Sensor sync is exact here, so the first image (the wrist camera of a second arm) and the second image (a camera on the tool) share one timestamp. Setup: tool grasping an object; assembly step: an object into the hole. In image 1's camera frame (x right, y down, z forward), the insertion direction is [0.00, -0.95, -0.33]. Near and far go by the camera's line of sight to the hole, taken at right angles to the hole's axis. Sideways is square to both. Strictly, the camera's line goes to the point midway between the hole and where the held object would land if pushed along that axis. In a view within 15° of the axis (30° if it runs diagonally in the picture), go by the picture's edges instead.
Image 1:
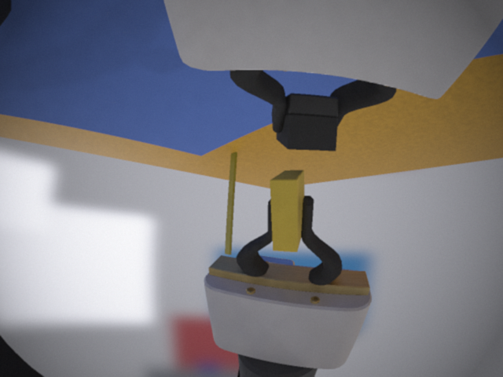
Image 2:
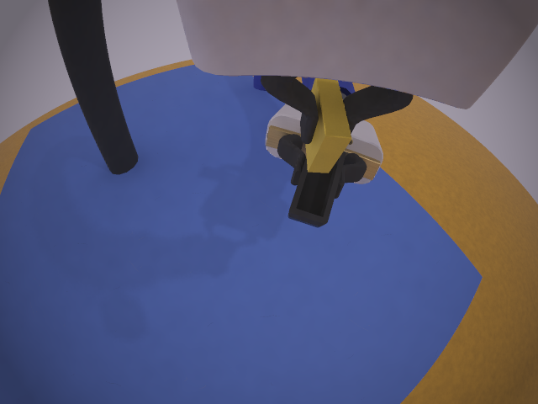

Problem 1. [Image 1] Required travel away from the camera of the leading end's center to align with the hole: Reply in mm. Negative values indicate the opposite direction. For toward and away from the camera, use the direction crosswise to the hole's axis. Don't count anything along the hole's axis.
+16
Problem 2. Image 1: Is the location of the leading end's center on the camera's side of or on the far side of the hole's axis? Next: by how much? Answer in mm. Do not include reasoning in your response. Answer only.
Camera's side, 16 mm
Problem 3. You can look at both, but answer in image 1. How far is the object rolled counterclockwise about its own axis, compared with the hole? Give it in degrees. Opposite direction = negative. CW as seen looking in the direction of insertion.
+18.7
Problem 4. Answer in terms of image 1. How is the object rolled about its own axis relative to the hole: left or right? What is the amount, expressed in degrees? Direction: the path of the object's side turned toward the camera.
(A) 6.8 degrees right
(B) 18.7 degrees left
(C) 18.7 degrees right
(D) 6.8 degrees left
B
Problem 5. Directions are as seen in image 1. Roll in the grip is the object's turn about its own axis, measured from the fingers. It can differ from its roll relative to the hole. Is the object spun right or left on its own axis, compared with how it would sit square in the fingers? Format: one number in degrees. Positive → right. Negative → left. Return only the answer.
-0.2
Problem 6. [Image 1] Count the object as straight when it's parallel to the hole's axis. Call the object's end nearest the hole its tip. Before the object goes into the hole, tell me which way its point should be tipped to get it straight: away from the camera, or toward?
Toward
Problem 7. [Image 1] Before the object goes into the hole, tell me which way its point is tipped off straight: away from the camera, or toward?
Away
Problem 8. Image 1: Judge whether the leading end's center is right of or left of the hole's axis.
Left
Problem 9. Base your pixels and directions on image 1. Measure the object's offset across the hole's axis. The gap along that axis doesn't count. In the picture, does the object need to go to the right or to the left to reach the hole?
It needs to go to the right.
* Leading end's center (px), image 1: [289, 174]
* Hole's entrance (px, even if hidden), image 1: [301, 143]
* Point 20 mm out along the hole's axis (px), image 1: [299, 179]
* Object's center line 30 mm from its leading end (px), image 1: [291, 232]
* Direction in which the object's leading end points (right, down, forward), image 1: [-0.07, -0.98, -0.18]
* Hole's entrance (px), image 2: [319, 180]
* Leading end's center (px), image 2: [315, 144]
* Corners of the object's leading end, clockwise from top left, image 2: [302, 118], [321, 120], [328, 173], [307, 172]
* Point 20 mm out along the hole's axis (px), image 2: [326, 168]
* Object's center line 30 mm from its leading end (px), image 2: [331, 107]
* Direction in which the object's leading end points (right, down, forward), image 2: [-0.06, 0.31, 0.95]
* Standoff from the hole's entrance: 13 mm
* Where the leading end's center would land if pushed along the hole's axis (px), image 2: [312, 153]
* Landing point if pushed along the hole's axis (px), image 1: [290, 147]
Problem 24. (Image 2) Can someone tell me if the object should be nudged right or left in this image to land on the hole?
It should be nudged right.
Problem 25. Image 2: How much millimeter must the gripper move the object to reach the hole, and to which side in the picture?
10 mm to the right
